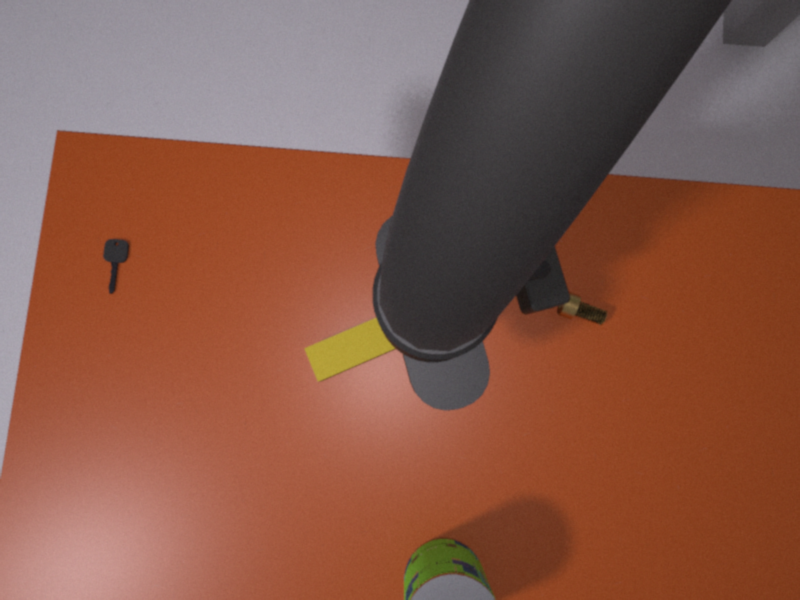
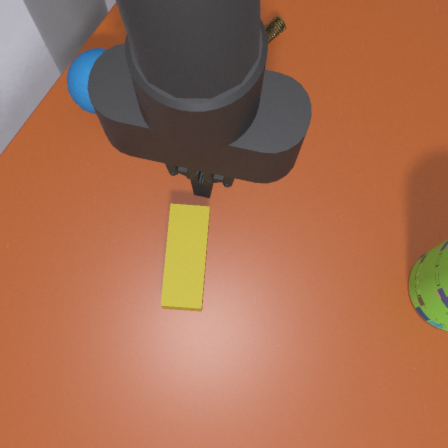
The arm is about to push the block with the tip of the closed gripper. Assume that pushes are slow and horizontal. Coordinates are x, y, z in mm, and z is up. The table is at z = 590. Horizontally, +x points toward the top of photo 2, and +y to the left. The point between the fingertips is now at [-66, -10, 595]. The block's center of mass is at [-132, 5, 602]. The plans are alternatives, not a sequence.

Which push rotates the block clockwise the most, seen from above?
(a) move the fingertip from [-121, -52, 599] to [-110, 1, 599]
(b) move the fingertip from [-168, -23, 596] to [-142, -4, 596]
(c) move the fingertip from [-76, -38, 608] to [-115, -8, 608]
(b)

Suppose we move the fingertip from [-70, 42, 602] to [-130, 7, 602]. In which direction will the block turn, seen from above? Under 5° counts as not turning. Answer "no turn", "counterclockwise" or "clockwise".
clockwise

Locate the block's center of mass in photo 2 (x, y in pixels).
[186, 257]
